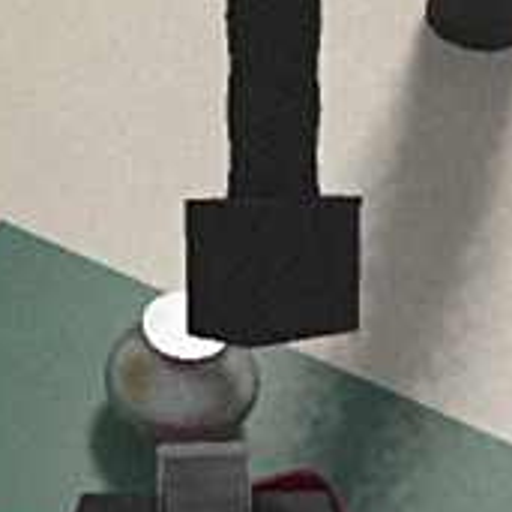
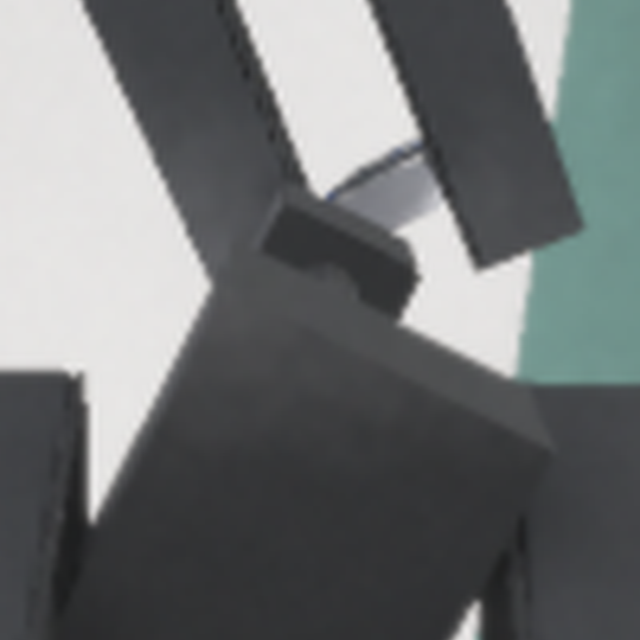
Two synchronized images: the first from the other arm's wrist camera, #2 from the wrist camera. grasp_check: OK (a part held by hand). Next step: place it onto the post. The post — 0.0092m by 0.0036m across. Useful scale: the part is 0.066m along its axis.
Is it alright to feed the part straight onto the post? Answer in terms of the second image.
No. Tilt the part's rear end 2° left and 5° up in the image, pivoting on its leading end. Roll it 35° clockwise, as seen from its rear end. Move the part 5.1 mm right and 6.4 mm up in the image. Then push it straight on.
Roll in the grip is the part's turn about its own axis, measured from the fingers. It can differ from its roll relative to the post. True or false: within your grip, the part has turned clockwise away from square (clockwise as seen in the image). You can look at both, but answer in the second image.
True
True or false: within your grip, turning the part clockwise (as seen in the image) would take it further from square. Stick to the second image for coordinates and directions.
True
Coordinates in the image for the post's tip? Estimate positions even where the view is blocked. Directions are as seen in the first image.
[203, 449]
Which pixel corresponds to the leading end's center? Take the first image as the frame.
[273, 334]
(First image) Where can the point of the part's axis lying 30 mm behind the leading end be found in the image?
[274, 14]
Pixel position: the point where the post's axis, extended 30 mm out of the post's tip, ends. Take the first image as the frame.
[200, 139]
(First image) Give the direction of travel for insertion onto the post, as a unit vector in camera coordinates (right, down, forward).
[0.01, 0.93, 0.37]
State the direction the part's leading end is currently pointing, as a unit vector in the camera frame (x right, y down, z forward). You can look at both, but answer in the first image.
[0.01, 0.96, 0.27]
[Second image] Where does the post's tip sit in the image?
[377, 211]
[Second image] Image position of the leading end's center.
[298, 313]
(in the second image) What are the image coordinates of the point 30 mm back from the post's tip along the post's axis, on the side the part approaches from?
[370, 227]
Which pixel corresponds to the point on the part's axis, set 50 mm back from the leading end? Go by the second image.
[297, 472]
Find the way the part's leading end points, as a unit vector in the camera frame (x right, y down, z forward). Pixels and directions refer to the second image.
[0.02, -0.21, 0.98]
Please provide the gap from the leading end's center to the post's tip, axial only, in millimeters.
10.6 mm
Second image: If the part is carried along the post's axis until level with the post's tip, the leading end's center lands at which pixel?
[305, 303]
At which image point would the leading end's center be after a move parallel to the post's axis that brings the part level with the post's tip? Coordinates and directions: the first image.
[272, 435]
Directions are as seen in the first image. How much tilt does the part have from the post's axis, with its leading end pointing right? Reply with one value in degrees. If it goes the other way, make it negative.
0
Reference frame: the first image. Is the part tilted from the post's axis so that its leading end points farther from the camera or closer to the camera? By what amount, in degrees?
Closer, 6°
